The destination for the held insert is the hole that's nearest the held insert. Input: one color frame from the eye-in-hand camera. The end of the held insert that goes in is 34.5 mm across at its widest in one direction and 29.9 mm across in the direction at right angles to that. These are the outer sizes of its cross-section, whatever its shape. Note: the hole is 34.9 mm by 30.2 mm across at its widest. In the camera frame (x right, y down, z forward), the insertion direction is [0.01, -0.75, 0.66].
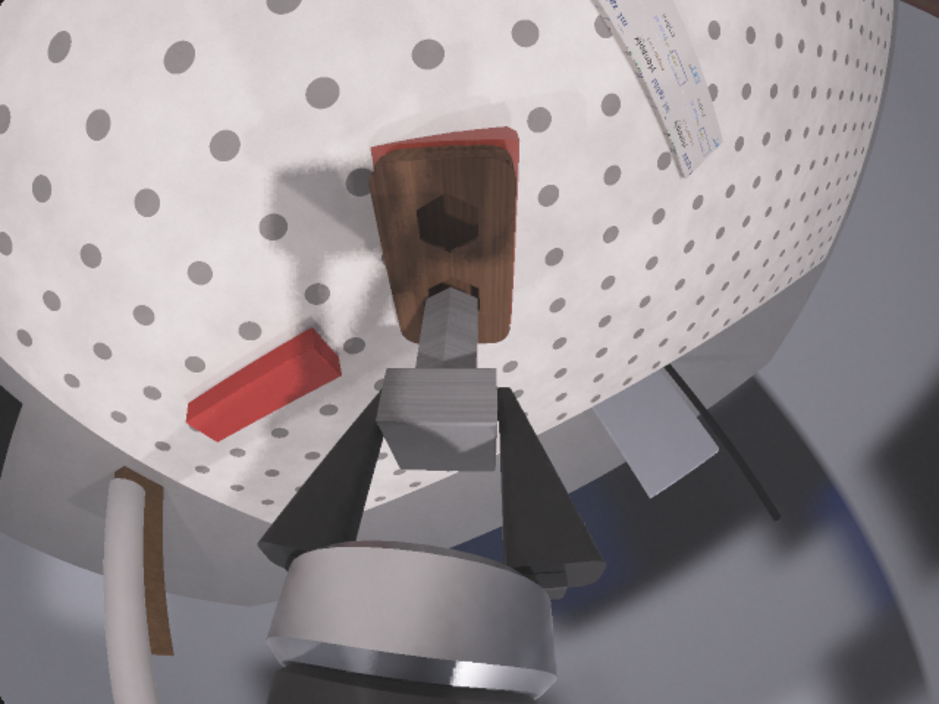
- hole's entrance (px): (454, 299)
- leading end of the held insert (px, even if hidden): (452, 308)
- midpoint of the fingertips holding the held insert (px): (446, 391)
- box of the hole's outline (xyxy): [428, 278, 479, 319]
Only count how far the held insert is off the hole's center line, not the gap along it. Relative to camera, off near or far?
Far
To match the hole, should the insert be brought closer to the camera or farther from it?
Closer
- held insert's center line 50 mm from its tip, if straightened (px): (447, 374)
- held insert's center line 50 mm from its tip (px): (447, 374)
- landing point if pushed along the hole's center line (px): (453, 303)
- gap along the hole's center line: 0.0039 m
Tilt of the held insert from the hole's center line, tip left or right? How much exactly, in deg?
0.0 degrees
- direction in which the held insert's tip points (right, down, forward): [0.01, -0.75, 0.66]
